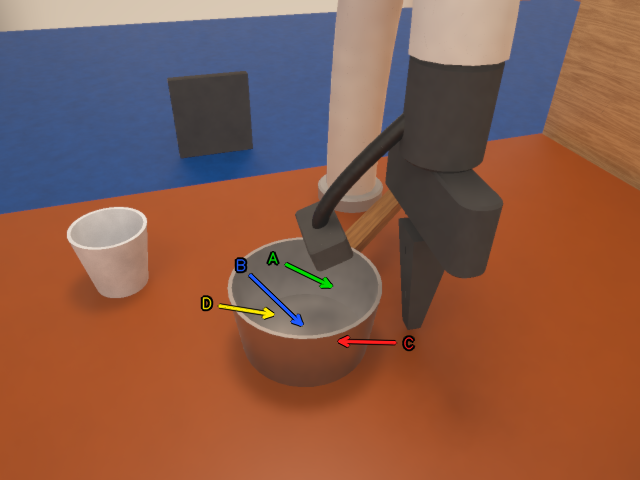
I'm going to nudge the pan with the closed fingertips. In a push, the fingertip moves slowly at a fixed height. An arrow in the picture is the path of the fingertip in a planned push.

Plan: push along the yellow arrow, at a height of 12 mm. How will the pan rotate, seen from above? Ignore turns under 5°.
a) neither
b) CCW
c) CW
a

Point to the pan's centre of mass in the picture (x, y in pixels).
(310, 310)
